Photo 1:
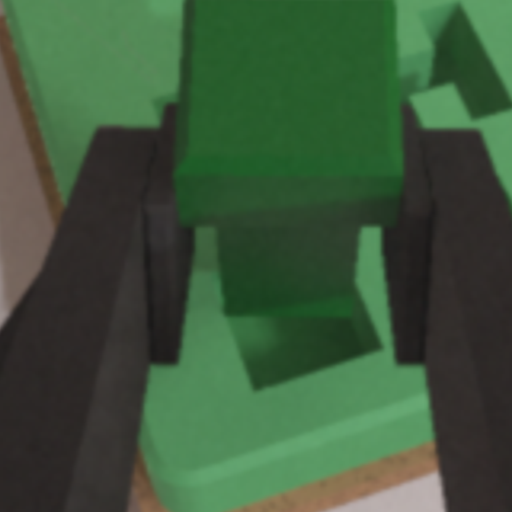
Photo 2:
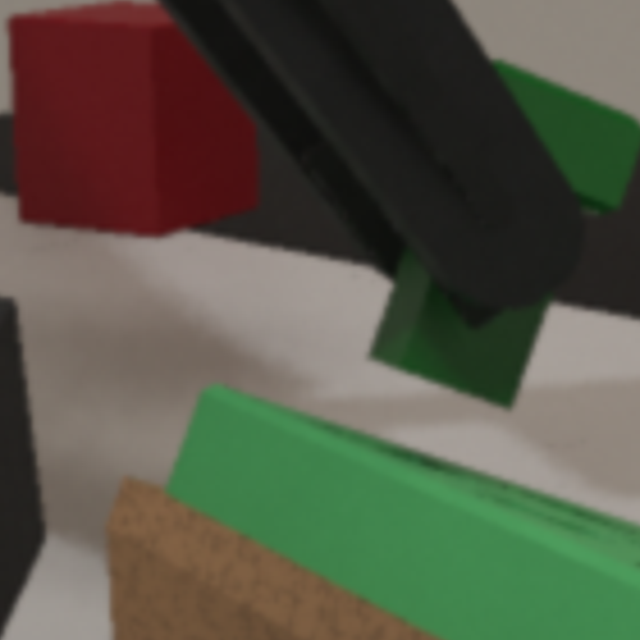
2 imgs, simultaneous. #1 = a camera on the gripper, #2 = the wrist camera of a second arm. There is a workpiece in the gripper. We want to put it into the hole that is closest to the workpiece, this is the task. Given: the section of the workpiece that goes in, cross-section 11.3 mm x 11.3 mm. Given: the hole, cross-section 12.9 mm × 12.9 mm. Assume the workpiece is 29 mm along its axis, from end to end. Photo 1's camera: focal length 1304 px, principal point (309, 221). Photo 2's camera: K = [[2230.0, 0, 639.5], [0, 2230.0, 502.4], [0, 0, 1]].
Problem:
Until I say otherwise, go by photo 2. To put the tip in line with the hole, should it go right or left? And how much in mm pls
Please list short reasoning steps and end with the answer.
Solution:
Tip at (438, 384), hole at (397, 453)
Gap along the axis ≈ 7.2 mm
Pushed straight in, it lands at (411, 457)
Its miss has a component of 14.4 px right
Scale that way ≈ 10.92 px/mm
Offset = 14.4 / 10.92 = 1.3 mm
Answer: 1.3 mm left

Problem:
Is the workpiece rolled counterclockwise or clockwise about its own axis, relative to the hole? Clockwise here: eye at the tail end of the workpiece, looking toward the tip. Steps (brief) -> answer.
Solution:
Across its tip, its midline runs from (382, 364) to (493, 403)
Matched to the hole, that would run from (390, 367) to (483, 400)
So it's rolled about 20° clockwise
Answer: Clockwise

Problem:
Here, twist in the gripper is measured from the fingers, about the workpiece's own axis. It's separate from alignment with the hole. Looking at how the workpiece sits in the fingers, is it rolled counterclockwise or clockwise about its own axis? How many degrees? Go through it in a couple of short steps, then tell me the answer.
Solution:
Across its tip, its midline runs from (382, 364) to (493, 403)
Square in the fingers, that would run from (382, 364) to (493, 403)
So it's rolled about 0°
Answer: 0 deg

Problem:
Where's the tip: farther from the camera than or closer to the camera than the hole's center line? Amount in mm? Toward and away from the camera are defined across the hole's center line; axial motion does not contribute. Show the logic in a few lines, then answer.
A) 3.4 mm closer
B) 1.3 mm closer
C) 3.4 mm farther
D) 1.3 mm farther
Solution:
Photo 2: tip at (438, 384), hole at (397, 453)
Photo 1: tip at (288, 260), hole at (296, 311)
Let g be the gap along the axis, d the offset away from photo 2's camera, and s the offset to the right in photo 2
s ≈ 1.3 mm
In photo 2 it looks 7.3 mm out along the axis: 1.0 g + 0.04 d = 7.3
In photo 1 it looks -0.9 mm across the axis (right is positive): -0.96 d + 0.28 s = -0.9
Solving: g = 7.2 mm, d = 1.3 mm
Answer: D

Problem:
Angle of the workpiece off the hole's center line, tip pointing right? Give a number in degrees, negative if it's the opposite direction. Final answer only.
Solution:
1

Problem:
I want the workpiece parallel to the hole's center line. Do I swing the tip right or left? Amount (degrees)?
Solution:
1 deg left
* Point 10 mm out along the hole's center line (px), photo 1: (297, 261)
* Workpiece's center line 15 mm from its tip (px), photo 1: (288, 173)
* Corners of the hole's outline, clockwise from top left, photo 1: (210, 274), (336, 235), (384, 349), (253, 392)
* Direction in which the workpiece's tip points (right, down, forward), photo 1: [-0.02, 0.49, 0.87]
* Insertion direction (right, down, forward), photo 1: [-0.02, 0.50, 0.87]
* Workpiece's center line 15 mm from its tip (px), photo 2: (493, 230)
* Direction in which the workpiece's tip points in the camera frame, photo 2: [-0.34, 0.94, 0.03]
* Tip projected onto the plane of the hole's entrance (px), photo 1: (287, 295)
